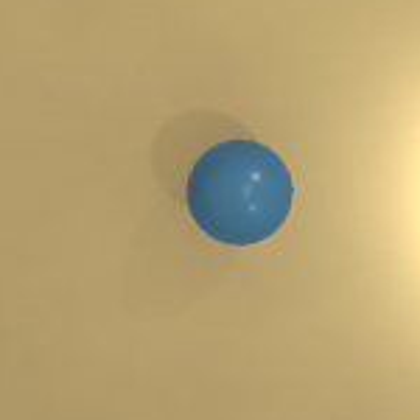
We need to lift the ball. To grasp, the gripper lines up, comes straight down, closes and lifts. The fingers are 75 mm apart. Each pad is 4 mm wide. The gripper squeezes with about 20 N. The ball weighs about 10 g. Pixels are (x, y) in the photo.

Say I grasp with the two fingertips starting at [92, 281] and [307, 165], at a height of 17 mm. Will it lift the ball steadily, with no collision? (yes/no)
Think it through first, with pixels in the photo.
Way in: clear.
The fingers overlap it by 15 mm from their tips.
Width at the pads: 31 mm
Once gripped, the pads press on it about 10° from head-on.
Weight: about 10 g
Center of mass: [239, 192], 3 mm horizontally from the middle of where it's gripped
The pads can hold that.
Answer: yes
